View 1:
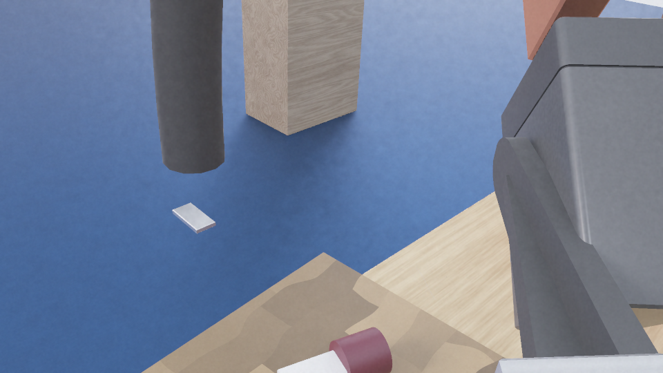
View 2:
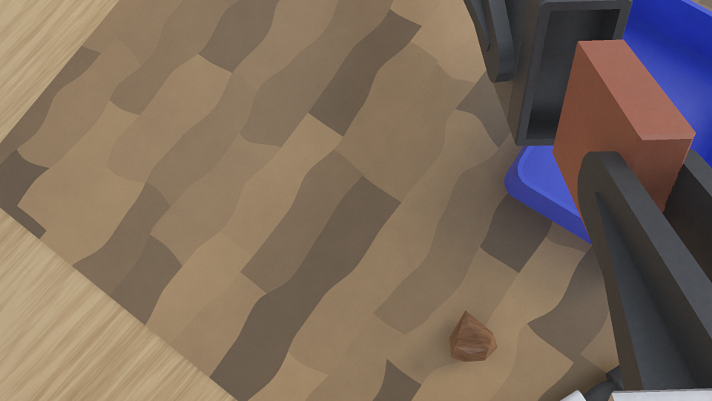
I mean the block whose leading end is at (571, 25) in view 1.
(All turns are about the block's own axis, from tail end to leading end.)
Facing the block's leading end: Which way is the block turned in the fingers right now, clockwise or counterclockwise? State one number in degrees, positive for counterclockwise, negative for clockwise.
0
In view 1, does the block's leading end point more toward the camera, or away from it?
toward
